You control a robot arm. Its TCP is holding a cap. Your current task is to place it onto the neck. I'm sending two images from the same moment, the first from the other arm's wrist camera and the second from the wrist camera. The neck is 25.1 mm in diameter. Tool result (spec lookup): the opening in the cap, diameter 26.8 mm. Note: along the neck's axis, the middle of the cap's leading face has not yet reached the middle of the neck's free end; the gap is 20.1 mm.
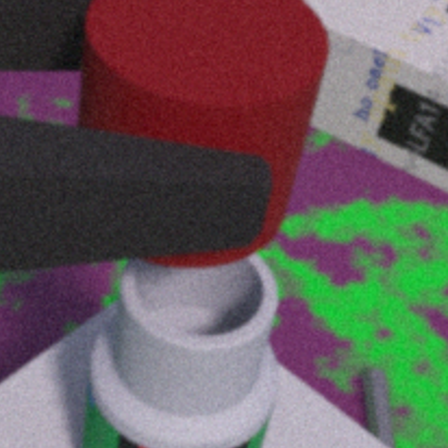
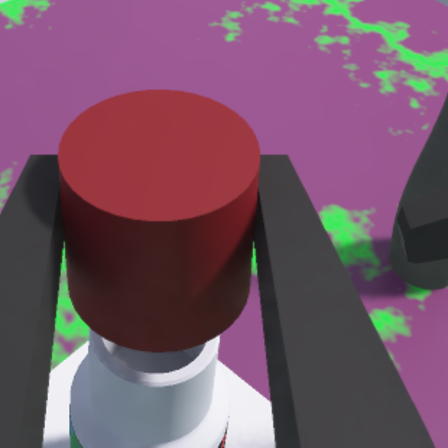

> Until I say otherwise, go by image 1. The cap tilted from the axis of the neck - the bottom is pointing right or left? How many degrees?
1 degree left

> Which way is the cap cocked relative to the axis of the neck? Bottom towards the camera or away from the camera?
Towards

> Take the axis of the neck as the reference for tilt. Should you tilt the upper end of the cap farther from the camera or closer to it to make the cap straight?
closer

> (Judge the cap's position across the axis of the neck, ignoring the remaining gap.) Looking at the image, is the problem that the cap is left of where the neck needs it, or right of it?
It's left of it.

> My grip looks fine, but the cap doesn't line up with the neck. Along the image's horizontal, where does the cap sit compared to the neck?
To the left of it.
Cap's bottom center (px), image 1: [178, 192]
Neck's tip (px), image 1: [199, 285]
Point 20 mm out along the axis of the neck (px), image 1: [215, 196]
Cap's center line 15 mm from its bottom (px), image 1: [192, 112]
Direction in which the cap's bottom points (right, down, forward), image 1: [-0.05, 0.68, 0.73]
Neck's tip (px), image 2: [154, 326]
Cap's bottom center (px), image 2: [159, 277]
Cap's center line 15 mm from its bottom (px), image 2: [159, 212]
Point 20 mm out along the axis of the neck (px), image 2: [159, 253]
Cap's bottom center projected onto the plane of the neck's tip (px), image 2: [154, 351]
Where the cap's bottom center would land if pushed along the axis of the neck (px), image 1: [164, 283]
